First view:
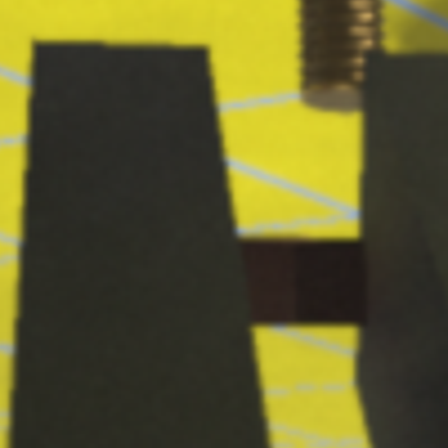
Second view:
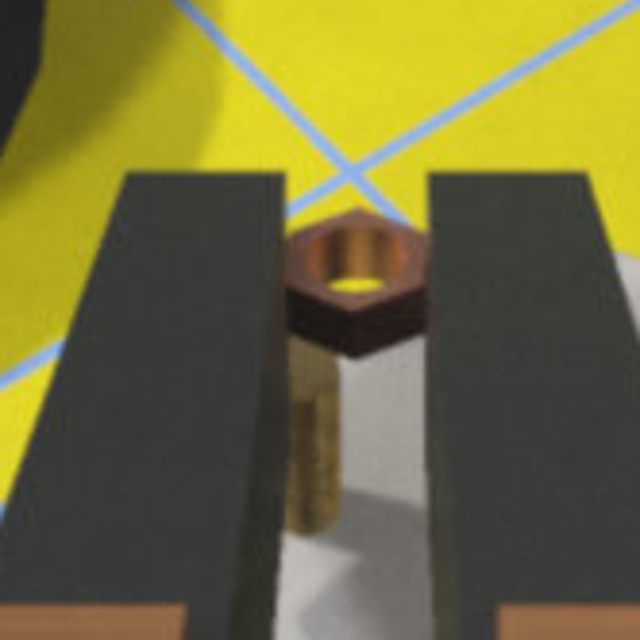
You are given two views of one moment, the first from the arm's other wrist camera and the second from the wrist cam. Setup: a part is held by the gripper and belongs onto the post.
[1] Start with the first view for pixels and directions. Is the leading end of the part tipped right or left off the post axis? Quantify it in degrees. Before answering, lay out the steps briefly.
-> Leading end at x=282, y=236
10 mm back along its center line: x=287, y=410
If it were straight, that would be at x=284, y=408
The difference has a component of 2.1 px right
At about 16.45 px/mm, that's 2.1 / 16.45 = 0.1 mm
Its back end leans asin(0.1 / 10) = 1° that way, so its leading end points left
So: left, 1°
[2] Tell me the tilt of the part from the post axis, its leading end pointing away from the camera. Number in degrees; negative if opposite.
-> -13
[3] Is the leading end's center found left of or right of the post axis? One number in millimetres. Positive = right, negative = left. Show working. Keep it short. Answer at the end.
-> Leading end at x=282, y=236, post at x=343, y=102
Gap along the axis ≈ 8.9 mm
Pushed straight on, it lands at x=280, y=93
Its miss has a component of 62.3 px left
Scale that way ≈ 15.48 px/mm
Offset = 62.3 / 15.48 = 4.0 mm
So: -4.0
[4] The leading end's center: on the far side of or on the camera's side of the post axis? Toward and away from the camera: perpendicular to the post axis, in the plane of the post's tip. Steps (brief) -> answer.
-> The first view: leading end at x=282, y=236, post at x=343, y=102
The second view: leading end at x=357, y=311, post at x=301, y=364
Let g be the gap along the axis, d the offset away from the first view's camera, and s the offset to the right in the first view
s ≈ -4.0 mm
In the first view it looks 8.1 mm out along the axis: 0.97 g + 0.26 d = 8.1
In the second view it looks 3.7 mm out along the axis: 0.55 g + 0.83 d - 0.05 s = 3.7
Solving: g = 8.8 mm, d = -1.6 mm
So: camera's side
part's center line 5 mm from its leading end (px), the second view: x=355, y=258
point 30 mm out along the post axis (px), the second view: x=294, y=105
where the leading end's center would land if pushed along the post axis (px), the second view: x=356, y=379
